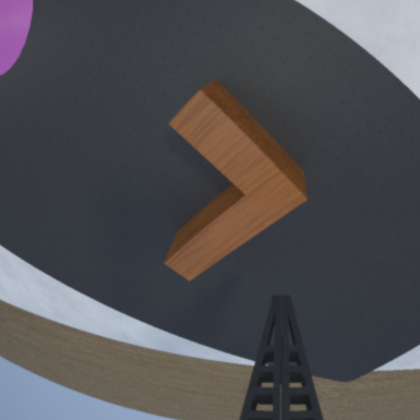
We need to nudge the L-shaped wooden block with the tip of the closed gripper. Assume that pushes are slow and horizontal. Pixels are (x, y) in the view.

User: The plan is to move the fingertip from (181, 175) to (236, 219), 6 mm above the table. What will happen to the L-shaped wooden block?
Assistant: It slides, and turns counterclockwise by about 25° (seen from above).
